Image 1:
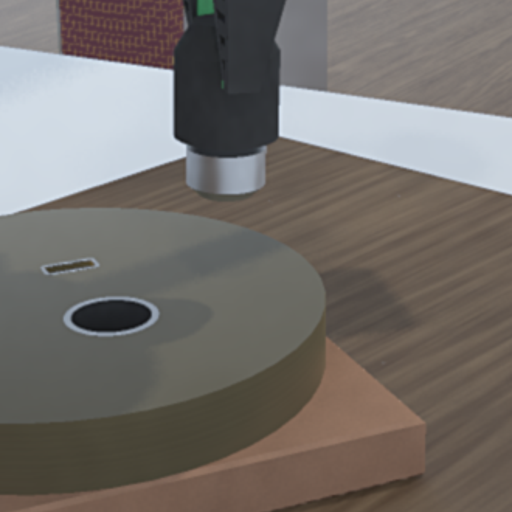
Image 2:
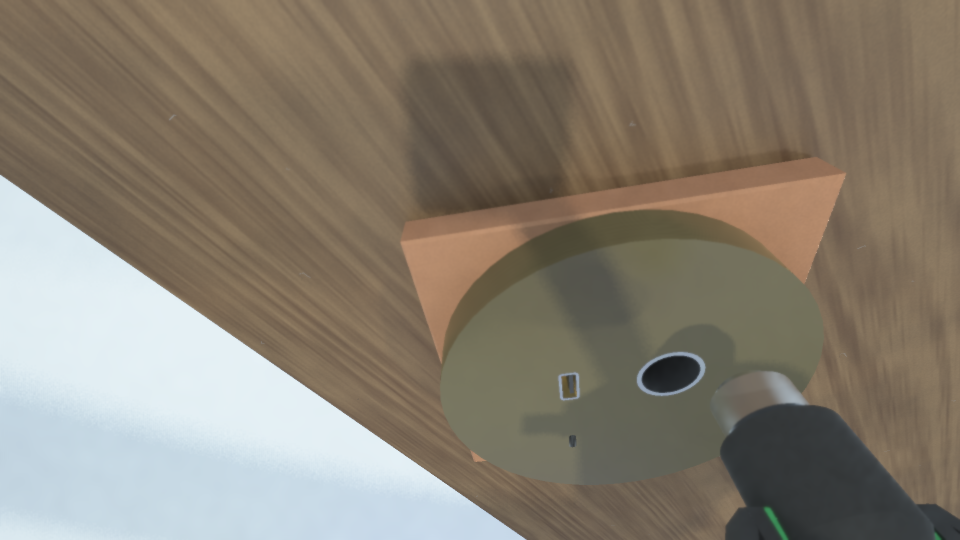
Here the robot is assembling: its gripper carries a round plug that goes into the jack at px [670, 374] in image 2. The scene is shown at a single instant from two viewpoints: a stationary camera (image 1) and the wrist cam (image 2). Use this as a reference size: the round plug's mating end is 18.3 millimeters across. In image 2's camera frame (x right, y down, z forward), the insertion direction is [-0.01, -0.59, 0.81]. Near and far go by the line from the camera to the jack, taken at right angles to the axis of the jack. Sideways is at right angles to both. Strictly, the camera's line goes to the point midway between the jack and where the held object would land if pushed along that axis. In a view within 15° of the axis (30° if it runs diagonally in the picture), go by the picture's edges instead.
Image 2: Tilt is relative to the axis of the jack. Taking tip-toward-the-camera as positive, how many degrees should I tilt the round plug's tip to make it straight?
2 degrees

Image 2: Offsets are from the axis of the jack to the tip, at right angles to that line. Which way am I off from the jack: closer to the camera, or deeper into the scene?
Closer to the camera.

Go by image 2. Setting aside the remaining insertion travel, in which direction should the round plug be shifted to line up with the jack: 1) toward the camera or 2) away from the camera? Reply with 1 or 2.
2

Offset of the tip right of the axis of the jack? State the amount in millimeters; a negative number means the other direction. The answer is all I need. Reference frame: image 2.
15.2
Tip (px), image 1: (225, 192)
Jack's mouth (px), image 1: (111, 315)
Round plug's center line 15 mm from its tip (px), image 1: (226, 130)
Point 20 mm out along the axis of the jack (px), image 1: (107, 235)
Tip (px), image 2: (744, 388)
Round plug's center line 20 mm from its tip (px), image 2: (798, 468)
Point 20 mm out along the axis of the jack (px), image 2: (696, 428)
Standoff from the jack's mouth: 27.4 mm
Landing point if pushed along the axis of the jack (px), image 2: (694, 312)
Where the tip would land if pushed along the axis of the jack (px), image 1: (228, 301)
